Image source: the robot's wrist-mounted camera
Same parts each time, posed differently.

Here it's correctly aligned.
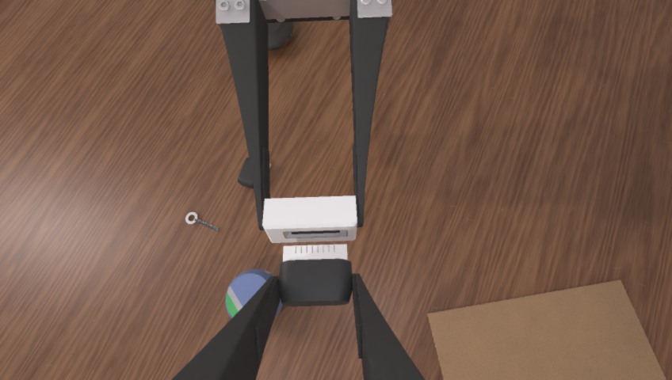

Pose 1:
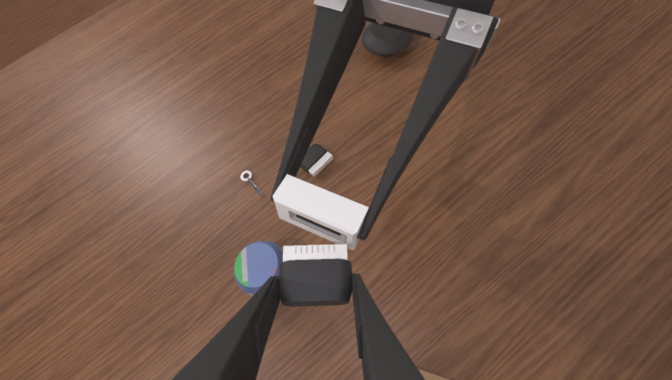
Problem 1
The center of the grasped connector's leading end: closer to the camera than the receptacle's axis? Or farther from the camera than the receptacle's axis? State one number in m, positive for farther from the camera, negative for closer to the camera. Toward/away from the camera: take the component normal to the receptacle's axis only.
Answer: 0.0019
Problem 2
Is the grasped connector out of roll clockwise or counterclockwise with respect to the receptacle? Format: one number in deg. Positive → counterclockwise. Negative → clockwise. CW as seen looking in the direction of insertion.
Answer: 1
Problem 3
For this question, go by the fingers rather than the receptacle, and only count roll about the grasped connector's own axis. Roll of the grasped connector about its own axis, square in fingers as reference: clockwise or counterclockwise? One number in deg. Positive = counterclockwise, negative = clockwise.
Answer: 0
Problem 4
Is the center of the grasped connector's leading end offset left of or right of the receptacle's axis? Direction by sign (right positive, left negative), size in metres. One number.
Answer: 0.0043
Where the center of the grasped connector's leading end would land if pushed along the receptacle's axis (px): (324, 231)
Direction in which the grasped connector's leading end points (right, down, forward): [-0.02, -0.87, 0.50]

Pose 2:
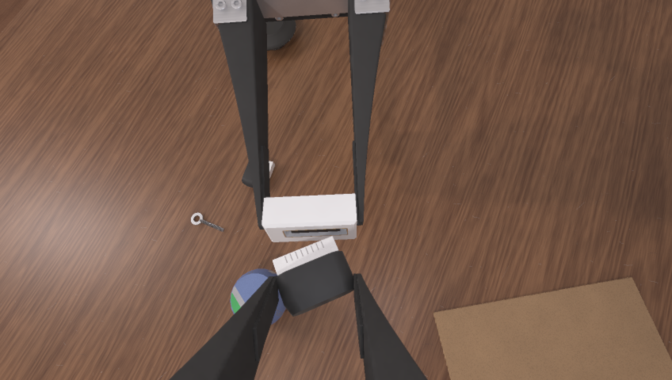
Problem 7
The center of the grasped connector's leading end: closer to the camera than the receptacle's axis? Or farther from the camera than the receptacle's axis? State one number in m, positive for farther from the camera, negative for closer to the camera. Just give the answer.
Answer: 0.0005
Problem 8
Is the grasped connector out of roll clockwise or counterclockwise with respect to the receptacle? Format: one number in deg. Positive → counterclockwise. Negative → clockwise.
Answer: -2
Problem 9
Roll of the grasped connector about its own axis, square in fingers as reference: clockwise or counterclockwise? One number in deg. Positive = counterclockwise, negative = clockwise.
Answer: -1
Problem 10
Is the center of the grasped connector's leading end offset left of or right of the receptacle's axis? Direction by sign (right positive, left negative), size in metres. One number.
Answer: -0.0059
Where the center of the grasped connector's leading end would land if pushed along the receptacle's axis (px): (303, 233)
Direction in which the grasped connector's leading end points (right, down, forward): [-0.38, -0.83, 0.40]

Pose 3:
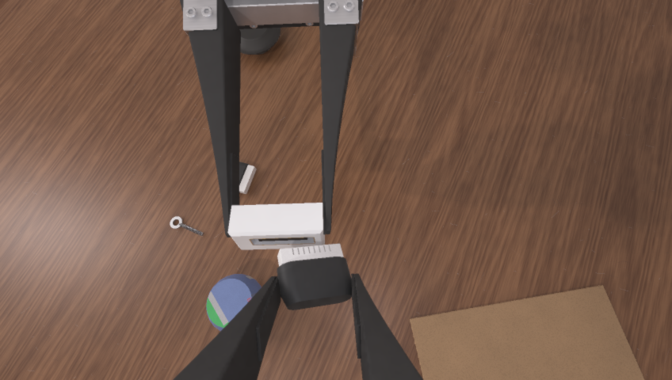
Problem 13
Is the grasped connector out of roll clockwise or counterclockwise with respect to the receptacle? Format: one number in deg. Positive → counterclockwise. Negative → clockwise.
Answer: -18
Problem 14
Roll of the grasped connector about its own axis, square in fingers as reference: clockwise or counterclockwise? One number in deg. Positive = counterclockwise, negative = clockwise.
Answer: -18
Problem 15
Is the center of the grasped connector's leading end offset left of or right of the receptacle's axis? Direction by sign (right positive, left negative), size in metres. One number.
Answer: 0.0132
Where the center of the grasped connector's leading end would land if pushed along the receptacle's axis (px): (309, 241)
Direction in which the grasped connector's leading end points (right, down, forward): [-0.23, -0.80, 0.56]
